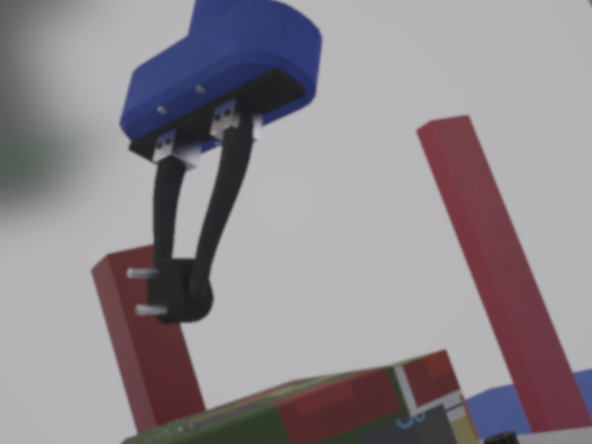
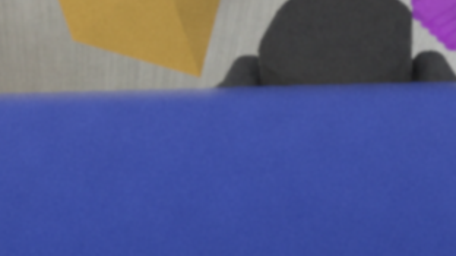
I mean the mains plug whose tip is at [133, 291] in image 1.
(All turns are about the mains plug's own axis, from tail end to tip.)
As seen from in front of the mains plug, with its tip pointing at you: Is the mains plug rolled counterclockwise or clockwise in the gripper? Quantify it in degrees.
13° counterclockwise
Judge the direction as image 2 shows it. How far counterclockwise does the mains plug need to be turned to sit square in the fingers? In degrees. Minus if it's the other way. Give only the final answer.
+13
